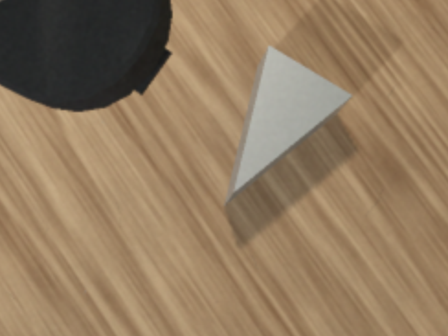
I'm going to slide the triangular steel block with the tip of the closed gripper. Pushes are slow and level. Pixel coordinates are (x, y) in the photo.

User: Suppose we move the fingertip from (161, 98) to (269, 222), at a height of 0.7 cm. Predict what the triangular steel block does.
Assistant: It slides, and turns counterclockwise by about 25° (seen from above).
